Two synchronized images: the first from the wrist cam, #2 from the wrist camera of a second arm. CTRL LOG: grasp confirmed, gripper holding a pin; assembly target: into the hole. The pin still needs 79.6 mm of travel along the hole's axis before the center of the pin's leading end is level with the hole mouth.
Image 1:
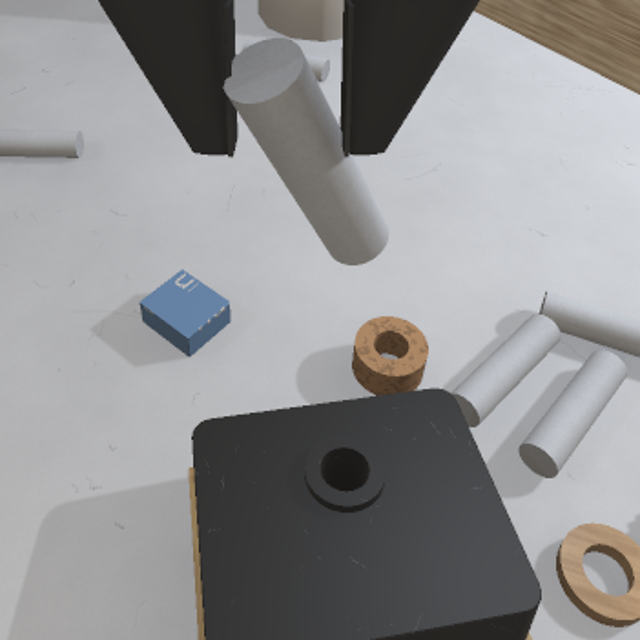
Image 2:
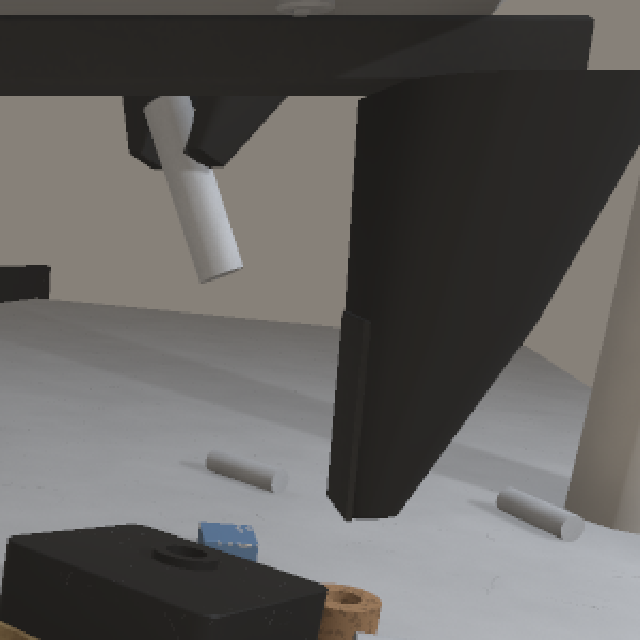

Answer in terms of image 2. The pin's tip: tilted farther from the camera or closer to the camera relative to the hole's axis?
closer
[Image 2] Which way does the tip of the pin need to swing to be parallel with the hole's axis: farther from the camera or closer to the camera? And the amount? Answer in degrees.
1.6 degrees farther
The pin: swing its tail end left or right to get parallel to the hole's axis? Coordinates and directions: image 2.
right
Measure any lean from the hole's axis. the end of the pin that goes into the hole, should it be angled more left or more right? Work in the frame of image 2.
left
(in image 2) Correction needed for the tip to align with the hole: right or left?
right
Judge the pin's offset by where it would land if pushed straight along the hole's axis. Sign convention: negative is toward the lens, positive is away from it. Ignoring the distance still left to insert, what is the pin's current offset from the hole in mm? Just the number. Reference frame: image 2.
-1.9
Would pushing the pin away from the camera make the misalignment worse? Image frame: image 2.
No
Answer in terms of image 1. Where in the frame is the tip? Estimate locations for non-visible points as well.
(357, 236)
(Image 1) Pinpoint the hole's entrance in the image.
(345, 468)
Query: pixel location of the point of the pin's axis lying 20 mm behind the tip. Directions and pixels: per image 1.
(324, 178)
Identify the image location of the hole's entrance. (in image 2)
(186, 551)
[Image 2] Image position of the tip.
(221, 275)
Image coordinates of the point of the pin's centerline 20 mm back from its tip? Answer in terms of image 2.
(198, 204)
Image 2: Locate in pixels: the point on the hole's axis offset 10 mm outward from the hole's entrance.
(192, 519)
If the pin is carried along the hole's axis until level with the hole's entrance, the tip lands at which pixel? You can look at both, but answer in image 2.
(174, 550)
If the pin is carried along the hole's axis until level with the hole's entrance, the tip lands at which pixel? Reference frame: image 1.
(340, 482)
